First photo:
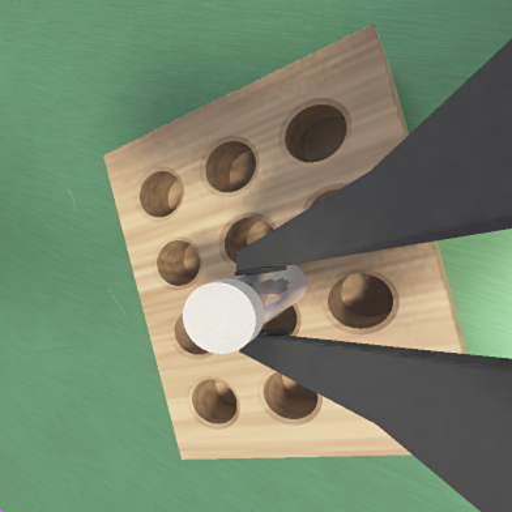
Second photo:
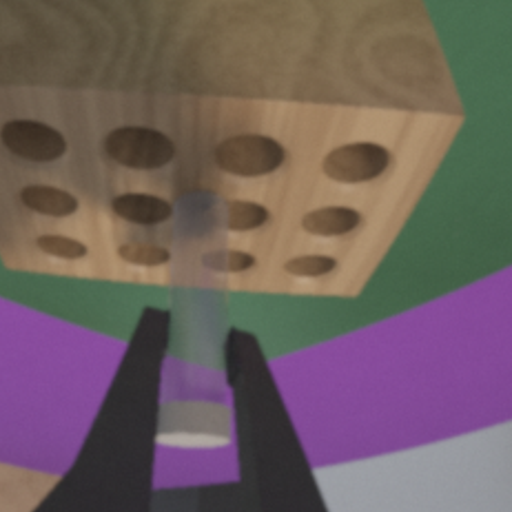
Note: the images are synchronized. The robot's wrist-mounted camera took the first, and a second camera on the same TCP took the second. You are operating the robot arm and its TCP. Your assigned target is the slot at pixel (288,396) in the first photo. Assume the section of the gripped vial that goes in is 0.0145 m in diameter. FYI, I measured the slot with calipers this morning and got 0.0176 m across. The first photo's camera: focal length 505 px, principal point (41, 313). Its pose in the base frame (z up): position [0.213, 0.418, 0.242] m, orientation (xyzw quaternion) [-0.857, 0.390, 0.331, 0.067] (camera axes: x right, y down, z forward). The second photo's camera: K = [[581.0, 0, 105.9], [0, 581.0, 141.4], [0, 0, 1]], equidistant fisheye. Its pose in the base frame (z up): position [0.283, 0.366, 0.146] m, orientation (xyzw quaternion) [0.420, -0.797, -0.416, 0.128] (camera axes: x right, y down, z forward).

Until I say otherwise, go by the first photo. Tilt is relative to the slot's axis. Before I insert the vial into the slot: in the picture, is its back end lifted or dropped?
Dropped
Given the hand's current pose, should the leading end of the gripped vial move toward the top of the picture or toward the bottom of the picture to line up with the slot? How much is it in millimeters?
38.8 mm down
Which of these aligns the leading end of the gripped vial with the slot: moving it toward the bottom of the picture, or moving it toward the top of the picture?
Down
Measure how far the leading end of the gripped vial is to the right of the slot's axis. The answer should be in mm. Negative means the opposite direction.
-4.6
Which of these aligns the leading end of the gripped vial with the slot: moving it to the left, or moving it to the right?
Right
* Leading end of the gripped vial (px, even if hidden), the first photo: (283, 283)
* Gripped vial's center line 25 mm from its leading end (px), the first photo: (262, 294)
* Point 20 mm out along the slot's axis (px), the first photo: (273, 413)
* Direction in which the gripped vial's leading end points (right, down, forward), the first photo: [0.62, -0.18, 0.77]
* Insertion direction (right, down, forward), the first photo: [0.62, -0.14, 0.77]
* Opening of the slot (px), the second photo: (331, 226)
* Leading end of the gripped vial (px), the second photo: (201, 203)
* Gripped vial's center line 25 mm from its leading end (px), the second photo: (198, 287)
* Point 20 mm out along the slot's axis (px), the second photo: (335, 289)
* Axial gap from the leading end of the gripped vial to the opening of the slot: 0.4 mm
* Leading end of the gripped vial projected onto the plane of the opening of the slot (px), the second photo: (201, 202)
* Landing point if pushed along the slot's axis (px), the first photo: (284, 283)
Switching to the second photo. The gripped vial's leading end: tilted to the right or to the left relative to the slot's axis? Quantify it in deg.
2° left
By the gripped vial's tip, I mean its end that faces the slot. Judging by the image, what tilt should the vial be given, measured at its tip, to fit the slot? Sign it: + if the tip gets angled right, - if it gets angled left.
2°
